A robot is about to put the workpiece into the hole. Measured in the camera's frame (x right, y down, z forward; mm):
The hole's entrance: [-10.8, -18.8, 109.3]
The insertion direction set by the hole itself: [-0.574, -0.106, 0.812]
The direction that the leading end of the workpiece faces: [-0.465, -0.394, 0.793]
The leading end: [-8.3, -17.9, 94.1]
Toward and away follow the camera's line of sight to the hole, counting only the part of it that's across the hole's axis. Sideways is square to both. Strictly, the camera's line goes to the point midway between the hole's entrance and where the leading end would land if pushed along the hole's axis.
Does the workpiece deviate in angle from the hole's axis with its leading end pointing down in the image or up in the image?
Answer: Up
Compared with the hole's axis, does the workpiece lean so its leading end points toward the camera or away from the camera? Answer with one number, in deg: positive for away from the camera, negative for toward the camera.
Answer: 8
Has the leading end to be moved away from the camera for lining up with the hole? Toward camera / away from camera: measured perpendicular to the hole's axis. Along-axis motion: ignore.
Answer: Yes
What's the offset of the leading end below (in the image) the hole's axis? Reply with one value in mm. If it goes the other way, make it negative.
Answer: -1.7
